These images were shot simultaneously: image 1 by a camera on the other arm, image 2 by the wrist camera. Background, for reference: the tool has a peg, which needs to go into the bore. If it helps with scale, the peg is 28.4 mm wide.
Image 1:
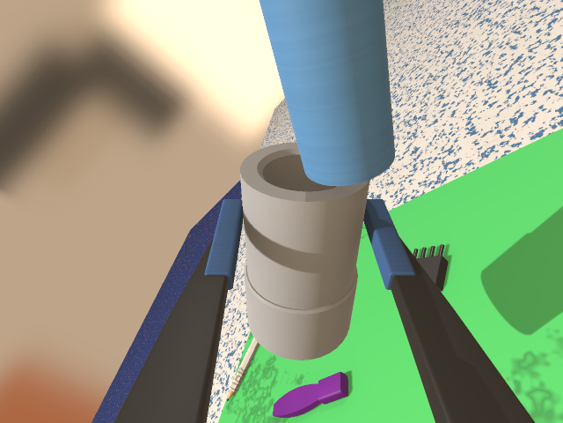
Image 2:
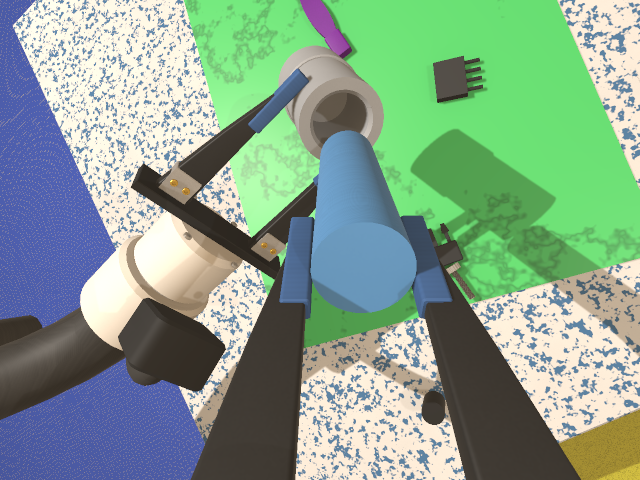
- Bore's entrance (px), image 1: (304, 167)
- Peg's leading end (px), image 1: (348, 159)
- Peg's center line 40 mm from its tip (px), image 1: (324, 21)
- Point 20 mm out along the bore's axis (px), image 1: (307, 110)
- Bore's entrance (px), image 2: (341, 123)
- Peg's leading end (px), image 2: (347, 157)
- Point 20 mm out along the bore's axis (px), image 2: (352, 137)
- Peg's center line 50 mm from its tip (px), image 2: (351, 189)
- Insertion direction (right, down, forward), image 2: [-0.20, -0.57, 0.80]
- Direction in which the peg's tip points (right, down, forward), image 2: [0.02, -0.45, 0.89]
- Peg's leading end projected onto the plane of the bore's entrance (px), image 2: (343, 152)
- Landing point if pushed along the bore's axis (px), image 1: (345, 180)

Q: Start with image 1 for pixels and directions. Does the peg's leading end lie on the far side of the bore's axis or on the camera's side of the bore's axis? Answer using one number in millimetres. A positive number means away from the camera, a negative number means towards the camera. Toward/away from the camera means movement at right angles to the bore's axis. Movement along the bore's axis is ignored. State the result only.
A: -8.0

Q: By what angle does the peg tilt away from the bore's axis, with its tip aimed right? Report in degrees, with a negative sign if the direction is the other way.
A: +15

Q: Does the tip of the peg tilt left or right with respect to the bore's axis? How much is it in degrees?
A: Right, 15°

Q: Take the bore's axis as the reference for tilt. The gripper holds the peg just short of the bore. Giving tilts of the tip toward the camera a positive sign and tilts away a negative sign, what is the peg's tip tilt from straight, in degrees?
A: -6°

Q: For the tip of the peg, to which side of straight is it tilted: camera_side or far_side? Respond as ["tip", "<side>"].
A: ["tip", "far_side"]
